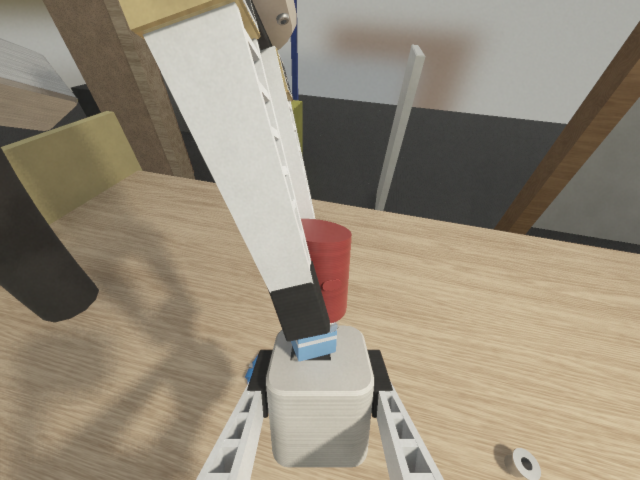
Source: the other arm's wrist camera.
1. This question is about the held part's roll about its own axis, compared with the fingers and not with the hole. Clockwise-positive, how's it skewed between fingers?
-23°
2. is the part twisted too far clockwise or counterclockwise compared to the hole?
counterclockwise
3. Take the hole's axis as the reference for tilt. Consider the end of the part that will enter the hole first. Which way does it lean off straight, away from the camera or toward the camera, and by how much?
Toward the camera, 2°
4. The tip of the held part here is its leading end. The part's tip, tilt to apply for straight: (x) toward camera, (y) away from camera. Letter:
y
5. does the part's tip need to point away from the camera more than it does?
yes
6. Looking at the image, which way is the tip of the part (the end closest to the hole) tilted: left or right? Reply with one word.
left
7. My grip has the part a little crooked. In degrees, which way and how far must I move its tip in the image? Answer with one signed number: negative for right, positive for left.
-2°
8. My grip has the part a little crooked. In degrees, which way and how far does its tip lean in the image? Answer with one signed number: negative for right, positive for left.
2°
